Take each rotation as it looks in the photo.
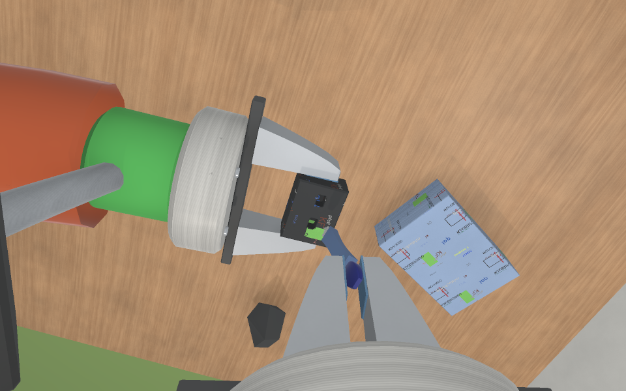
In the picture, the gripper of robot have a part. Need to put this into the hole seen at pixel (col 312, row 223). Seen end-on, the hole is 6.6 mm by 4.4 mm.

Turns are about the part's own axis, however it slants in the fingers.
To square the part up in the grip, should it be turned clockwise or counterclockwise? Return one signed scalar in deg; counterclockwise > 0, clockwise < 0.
30
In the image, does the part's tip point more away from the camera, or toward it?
Away
